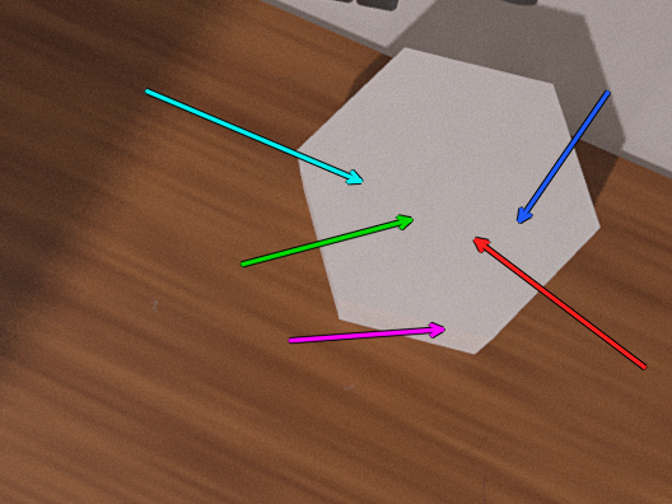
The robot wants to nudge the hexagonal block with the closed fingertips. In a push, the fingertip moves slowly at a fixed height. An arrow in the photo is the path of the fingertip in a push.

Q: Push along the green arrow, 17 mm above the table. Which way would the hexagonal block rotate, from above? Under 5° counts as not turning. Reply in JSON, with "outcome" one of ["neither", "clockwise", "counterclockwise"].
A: {"outcome": "neither"}
